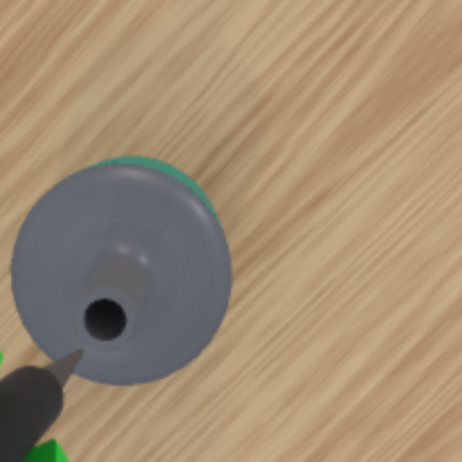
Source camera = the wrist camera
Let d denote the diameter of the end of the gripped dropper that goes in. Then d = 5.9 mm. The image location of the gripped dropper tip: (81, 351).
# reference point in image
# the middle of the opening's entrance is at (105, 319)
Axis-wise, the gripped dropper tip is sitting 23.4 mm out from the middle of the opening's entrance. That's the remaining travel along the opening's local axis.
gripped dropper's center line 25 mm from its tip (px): (58, 372)
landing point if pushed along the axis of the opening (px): (92, 325)

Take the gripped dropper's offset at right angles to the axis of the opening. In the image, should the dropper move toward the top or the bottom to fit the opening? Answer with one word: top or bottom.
top

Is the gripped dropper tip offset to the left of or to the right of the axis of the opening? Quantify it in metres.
0.0026 m left

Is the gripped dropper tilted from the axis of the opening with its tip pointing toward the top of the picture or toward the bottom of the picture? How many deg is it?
5° down
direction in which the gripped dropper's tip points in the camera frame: [0.06, -0.20, 0.98]

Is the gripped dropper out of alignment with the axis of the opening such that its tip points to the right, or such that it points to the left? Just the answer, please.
right

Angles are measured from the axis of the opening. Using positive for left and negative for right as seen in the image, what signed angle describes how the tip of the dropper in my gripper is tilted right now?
-2°
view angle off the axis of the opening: 12°
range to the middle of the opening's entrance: 19.8 cm
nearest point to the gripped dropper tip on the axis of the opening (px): (95, 345)
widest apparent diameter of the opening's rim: 43 px
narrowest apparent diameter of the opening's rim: 42 px
